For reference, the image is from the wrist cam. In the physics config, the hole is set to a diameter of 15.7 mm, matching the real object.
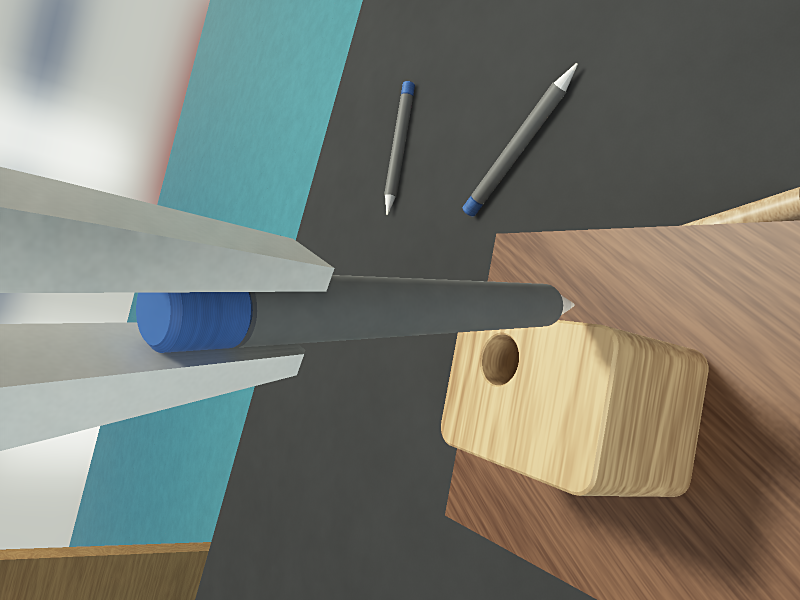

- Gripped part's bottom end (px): (572, 304)
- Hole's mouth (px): (498, 359)
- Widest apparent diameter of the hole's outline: 51 px
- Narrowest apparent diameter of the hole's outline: 36 px
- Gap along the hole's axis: 1.6 mm
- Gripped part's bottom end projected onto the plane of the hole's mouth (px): (576, 305)
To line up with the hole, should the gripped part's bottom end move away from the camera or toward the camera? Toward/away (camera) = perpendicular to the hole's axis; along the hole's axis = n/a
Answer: Away
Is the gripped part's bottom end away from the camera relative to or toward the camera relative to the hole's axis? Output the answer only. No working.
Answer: Toward
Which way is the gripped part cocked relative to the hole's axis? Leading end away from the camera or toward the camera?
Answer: Away
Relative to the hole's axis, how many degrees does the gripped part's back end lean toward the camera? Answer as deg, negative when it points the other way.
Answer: 15.4
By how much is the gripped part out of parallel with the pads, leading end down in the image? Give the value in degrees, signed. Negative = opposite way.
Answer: 0.0
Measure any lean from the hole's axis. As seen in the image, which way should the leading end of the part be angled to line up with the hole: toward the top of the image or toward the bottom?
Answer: bottom
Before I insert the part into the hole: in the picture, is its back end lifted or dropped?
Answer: Dropped
